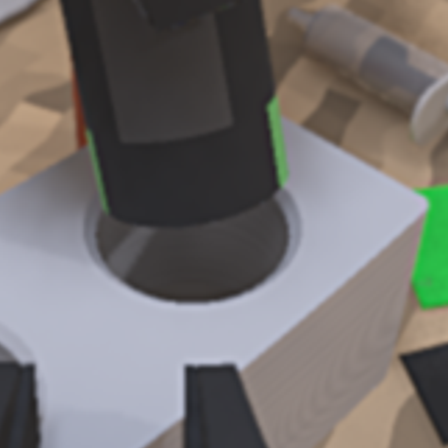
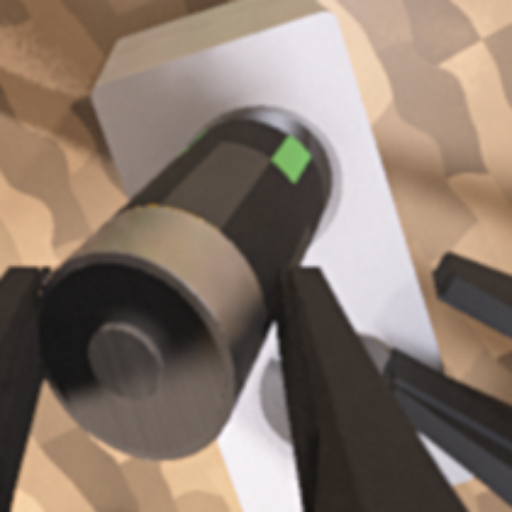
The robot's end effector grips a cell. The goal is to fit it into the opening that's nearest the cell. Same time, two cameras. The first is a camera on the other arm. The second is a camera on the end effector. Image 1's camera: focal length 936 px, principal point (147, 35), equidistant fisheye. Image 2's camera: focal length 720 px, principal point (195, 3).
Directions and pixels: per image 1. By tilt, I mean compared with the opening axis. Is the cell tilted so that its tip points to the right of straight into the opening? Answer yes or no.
yes

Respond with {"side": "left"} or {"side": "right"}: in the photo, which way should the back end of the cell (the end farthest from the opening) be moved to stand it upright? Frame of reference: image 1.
{"side": "right"}

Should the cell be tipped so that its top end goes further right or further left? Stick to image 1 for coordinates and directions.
right

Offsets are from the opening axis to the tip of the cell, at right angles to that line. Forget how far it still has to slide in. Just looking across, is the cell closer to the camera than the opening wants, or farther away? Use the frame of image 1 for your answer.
farther away

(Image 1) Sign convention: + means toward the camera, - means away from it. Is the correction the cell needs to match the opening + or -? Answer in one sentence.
The correction is +.

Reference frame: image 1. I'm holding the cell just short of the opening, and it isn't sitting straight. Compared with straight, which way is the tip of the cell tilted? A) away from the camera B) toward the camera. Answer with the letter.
B

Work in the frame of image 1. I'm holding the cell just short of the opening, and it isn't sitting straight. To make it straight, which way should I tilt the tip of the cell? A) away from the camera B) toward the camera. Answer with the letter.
A
